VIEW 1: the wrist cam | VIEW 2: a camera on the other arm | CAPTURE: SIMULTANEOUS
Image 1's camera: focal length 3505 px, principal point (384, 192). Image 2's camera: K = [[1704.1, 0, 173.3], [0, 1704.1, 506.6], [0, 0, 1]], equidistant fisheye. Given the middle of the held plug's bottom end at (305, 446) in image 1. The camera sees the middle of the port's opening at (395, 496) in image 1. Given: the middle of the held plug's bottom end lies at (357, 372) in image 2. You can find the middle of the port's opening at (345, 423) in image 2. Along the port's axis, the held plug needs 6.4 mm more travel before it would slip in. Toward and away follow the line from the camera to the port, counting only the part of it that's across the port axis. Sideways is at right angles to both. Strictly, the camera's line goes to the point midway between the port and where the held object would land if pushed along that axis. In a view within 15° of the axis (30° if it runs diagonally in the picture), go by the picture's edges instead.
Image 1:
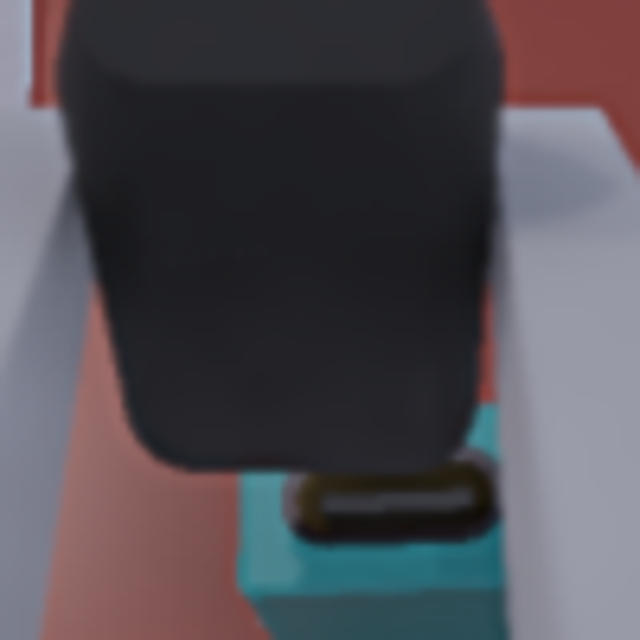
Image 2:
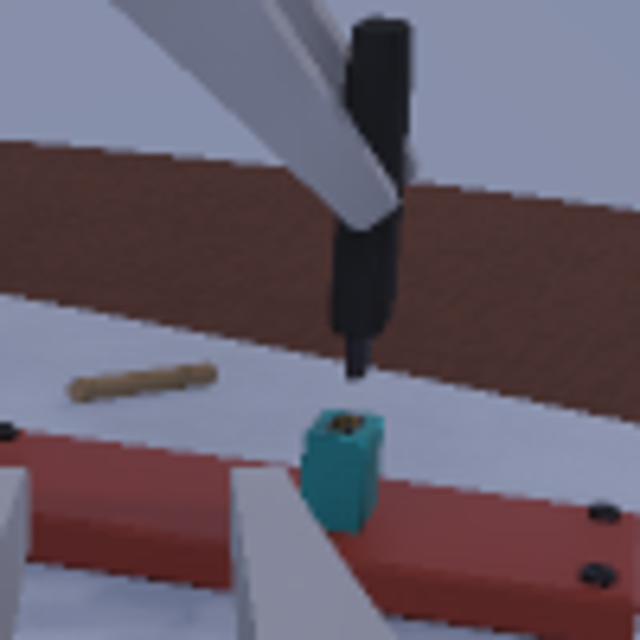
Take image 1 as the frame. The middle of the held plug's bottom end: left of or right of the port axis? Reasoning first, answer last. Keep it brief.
Tip at (305, 446), port at (395, 496)
Gap along the axis ≈ 6.4 mm
Pushed straight in, it lands at (326, 488)
Its miss has a component of 57.9 px left
Scale that way ≈ 22.44 px/mm
Offset = 57.9 / 22.44 = 2.6 mm
Answer: left
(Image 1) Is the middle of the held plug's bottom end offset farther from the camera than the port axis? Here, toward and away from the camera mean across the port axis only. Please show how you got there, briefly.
Image 1: tip at (305, 446), port at (395, 496)
Image 2: tip at (357, 372), port at (345, 423)
Let g be the gap along the axis, d the offset away from image 1's camera, and s the offset to the right in image 1
s ≈ -2.6 mm
In image 1 it looks 3.5 mm out along the axis: 0.3 g + 0.95 d + 0.03 s = 3.5
In image 2 it looks 6.9 mm out along the axis: 0.97 g + 0.07 d - 0.25 s = 6.9
Solving: g = 6.3 mm, d = 1.8 mm
Answer: yes
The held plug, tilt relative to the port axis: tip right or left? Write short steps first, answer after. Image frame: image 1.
Tip at (305, 446)
30 mm back along its center line: (288, 186)
If it were straight, that would be at (179, 198)
The difference has a component of 103.4 px right
At about 28.53 px/mm, that's 103.4 / 28.53 = 3.6 mm
Its top leans asin(3.6 / 30) = 7° that way, so its tip points left
Answer: left
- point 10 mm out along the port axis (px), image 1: (365, 430)
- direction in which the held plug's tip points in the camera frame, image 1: [0.00, 0.37, 0.93]
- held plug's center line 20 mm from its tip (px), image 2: (368, 225)
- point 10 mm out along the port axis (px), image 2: (352, 349)
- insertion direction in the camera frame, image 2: [-0.06, 0.95, 0.31]
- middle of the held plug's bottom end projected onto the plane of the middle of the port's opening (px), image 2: (353, 418)
